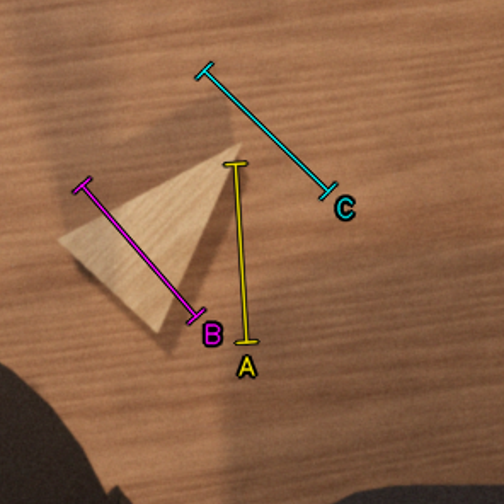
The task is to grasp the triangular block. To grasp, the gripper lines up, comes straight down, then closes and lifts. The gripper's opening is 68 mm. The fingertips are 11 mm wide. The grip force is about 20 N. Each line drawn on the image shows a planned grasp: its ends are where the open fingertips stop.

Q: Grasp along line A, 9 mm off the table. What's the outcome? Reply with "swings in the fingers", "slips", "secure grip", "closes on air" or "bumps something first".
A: bumps something first
